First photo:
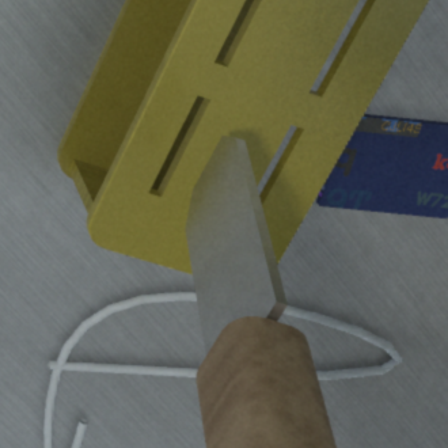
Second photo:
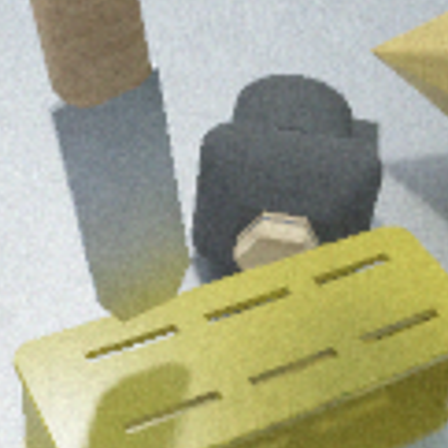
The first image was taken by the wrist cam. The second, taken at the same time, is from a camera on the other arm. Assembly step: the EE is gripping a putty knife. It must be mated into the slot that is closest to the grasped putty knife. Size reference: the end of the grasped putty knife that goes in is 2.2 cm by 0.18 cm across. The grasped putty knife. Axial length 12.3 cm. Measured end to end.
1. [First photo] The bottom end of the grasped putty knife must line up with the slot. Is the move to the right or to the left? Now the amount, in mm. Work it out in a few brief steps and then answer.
Leading end at [209, 163], slot at [179, 147]
Gap along the axis ≈ 11.9 mm
Pushed straight in, it lands at [192, 138]
Its miss has a component of 12.0 px to the right
Scale that way ≈ 4.89 px/mm
Offset = 12.0 / 4.89 = 2.5 mm
=> 2.5 mm left

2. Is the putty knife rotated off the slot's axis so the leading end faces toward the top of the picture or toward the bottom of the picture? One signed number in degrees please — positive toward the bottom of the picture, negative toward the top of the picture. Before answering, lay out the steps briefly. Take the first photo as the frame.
Leading end at [209, 163]
50 mm back along its center line: [243, 325]
If it were straight, that would be at [301, 297]
The difference has a component of 32.4 px toward the bottom of the picture
At about 5.39 px/mm, that's 32.4 / 5.39 = 6.0 mm
Its back end leans asin(6.0 / 50) = 7° that way, so its leading end points toward the top of the picture
=> -7

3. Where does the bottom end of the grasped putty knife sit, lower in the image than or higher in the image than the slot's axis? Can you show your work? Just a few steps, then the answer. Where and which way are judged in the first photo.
Leading end at [209, 163], slot at [179, 147]
Gap along the axis ≈ 11.9 mm
Pushed straight in, it lands at [192, 138]
Its miss has a component of 8.9 px toward the top of the picture
Scale that way ≈ 4.51 px/mm
Offset = 8.9 / 4.51 = 2.0 mm
=> higher

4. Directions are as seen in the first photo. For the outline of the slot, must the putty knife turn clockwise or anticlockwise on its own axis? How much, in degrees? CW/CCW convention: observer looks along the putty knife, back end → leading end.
3° clockwise

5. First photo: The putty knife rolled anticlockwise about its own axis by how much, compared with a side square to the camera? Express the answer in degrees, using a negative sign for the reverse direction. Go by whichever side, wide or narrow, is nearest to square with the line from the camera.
-34
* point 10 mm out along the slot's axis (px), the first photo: [192, 168]
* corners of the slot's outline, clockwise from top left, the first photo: [197, 95], [210, 99], [161, 197], [148, 193]
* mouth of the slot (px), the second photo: [132, 343]
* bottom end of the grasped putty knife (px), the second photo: [149, 308]
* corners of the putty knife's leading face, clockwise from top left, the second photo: [121, 320], [174, 294], [176, 296], [123, 323]
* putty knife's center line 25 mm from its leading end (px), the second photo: [131, 220]
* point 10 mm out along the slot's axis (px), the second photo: [134, 312]
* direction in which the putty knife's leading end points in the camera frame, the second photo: [0.19, 0.74, 0.64]
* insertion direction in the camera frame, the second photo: [0.00, 0.72, 0.69]
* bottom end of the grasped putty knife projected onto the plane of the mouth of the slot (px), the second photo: [146, 345]
